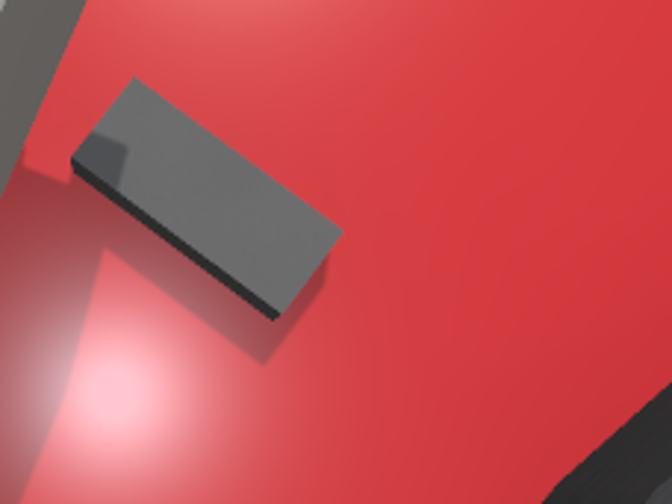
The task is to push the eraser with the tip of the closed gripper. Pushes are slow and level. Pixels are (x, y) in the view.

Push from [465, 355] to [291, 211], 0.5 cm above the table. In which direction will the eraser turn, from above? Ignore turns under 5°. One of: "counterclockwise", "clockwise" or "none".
counterclockwise
